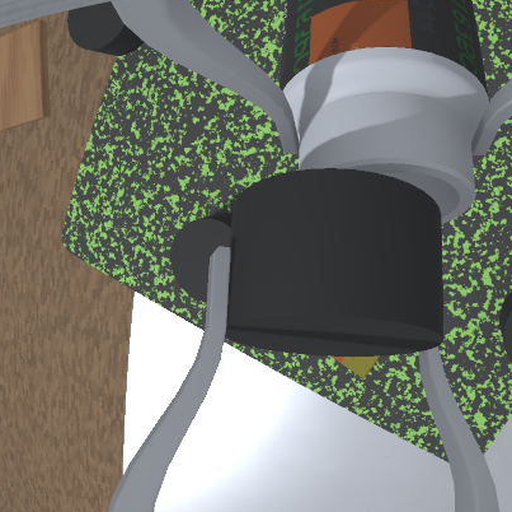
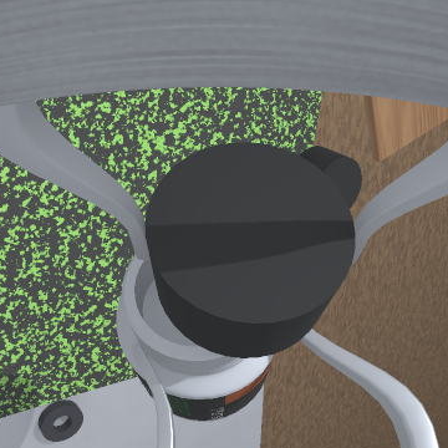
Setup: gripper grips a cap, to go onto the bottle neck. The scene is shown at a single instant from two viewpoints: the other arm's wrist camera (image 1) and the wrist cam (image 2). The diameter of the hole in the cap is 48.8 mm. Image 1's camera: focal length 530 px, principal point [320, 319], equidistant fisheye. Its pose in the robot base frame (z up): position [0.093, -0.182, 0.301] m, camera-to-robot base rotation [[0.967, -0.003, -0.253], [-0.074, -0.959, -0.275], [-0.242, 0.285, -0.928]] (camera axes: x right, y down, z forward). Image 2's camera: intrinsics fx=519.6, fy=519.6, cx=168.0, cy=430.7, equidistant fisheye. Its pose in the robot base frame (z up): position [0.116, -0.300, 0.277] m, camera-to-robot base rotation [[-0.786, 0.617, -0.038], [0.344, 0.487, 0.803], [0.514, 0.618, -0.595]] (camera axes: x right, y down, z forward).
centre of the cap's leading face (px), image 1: [336, 217]
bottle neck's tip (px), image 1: [386, 202]
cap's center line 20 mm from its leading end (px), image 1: [333, 293]
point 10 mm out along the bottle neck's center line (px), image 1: [387, 237]
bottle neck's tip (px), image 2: [196, 287]
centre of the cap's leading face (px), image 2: [242, 275]
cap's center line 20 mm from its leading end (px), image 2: [248, 244]
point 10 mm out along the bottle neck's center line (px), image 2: [195, 274]
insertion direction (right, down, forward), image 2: [0.09, 0.13, 0.99]
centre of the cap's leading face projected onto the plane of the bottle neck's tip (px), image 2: [241, 283]
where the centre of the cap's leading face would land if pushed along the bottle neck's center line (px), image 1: [337, 194]
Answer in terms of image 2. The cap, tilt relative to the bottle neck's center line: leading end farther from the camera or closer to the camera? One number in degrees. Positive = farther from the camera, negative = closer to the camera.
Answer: 1
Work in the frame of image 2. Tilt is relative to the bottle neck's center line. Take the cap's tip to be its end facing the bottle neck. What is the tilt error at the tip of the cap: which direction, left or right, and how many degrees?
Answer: Left, 2°
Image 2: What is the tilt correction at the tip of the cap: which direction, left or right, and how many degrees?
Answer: Right, 2°
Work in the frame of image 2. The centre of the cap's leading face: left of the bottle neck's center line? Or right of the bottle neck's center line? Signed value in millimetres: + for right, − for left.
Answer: 14.2
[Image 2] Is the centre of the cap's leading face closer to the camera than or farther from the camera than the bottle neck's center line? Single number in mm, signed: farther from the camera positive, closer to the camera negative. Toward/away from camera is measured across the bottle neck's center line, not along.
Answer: 1.5
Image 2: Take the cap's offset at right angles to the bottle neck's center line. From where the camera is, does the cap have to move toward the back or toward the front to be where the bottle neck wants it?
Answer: front
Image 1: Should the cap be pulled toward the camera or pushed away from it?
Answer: pushed
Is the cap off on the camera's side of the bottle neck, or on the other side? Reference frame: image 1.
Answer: the camera's side
